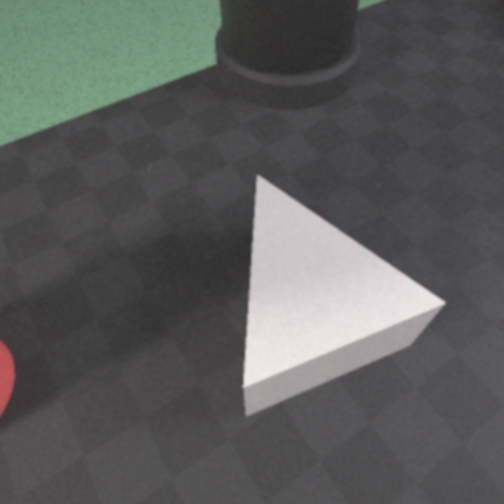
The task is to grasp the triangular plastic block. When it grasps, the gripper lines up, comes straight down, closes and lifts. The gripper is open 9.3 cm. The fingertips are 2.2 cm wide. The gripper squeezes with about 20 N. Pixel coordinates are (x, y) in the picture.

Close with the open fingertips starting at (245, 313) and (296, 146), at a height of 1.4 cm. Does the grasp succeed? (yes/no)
no
